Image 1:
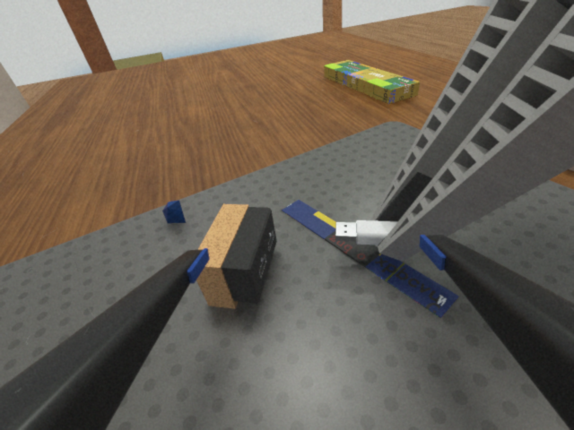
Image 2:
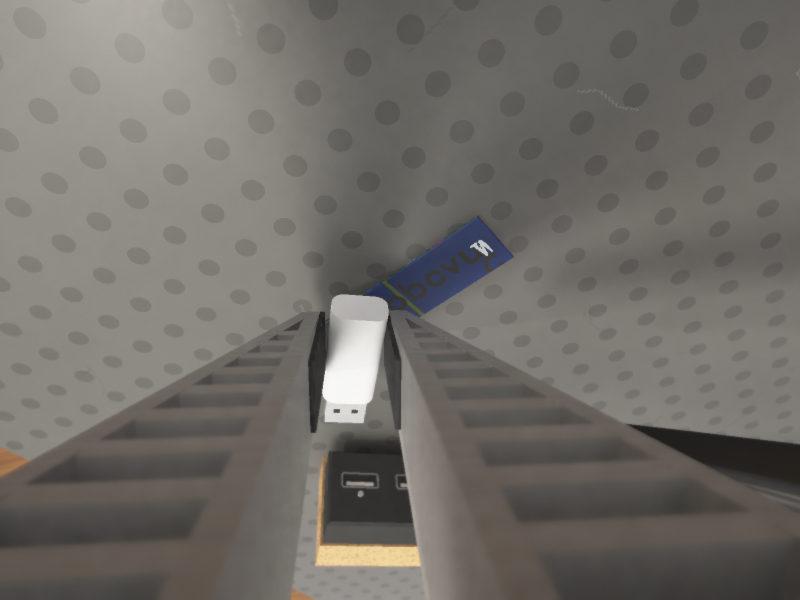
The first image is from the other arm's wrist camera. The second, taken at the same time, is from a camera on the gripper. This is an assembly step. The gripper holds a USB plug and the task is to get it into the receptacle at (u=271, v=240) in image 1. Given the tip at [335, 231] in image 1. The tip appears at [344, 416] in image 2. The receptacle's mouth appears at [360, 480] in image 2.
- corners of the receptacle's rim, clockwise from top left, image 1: [272, 230], [273, 236], [269, 250], [268, 245]
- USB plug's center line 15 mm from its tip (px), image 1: [361, 232]
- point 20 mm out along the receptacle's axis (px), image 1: [304, 242]
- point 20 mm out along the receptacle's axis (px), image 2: [369, 449]
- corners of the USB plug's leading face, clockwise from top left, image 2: [324, 410], [363, 411], [363, 423], [324, 422]
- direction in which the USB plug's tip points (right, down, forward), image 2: [-0.16, 0.75, 0.64]
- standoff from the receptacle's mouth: 37.7 mm
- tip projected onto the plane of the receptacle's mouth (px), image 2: [330, 480]
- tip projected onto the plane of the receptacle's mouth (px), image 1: [274, 228]

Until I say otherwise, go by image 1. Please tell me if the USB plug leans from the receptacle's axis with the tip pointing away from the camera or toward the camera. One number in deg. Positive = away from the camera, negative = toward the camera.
-2.4

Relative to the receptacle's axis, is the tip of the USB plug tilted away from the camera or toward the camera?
toward

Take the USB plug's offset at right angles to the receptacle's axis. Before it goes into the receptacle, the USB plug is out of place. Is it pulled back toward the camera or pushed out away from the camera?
Pushed out

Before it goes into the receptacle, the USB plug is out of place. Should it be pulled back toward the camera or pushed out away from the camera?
Pulled back
